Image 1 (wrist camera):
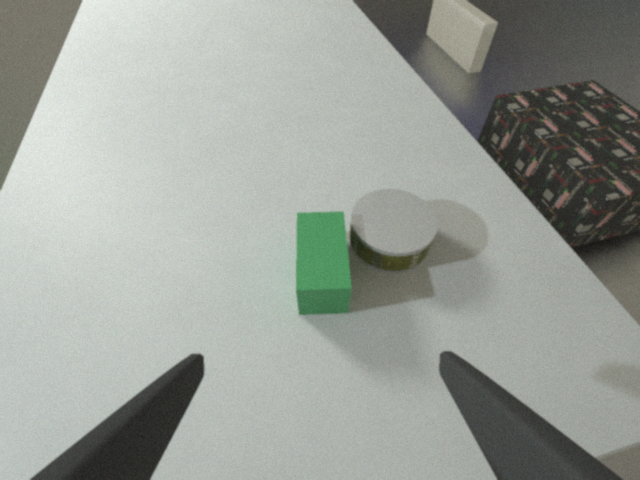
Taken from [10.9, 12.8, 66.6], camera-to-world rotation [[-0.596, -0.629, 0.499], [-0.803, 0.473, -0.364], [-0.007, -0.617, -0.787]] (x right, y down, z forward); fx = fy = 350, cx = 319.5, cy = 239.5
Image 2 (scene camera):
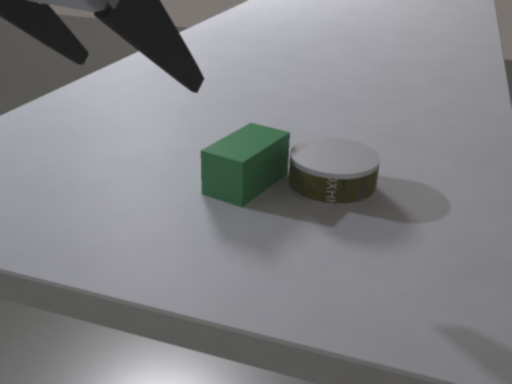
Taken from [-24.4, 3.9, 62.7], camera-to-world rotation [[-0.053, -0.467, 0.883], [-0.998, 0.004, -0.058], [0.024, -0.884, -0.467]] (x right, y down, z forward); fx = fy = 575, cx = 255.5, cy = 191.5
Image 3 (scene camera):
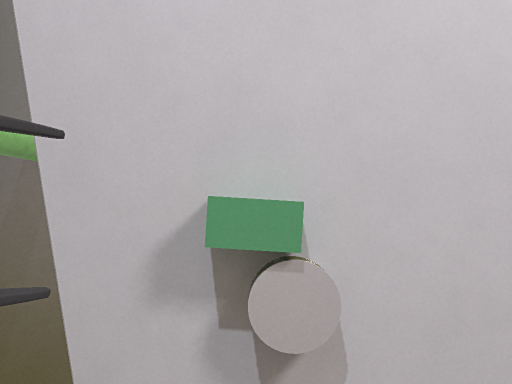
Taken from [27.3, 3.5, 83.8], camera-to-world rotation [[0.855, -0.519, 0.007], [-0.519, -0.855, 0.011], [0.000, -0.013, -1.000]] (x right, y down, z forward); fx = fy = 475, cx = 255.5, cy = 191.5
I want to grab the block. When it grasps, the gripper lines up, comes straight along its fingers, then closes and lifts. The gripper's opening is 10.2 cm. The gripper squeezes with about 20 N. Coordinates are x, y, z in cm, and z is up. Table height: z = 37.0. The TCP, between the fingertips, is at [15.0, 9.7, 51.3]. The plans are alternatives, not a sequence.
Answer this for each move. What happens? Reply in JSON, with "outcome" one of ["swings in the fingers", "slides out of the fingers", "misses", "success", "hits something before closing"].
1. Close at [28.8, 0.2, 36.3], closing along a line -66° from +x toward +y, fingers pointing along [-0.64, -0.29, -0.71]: {"outcome": "hits something before closing"}
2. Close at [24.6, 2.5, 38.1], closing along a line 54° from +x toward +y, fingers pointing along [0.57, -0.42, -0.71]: {"outcome": "success"}
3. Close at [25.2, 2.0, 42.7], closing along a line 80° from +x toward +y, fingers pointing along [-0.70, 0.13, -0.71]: {"outcome": "misses"}
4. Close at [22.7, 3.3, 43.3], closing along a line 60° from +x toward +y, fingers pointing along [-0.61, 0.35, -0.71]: {"outcome": "misses"}
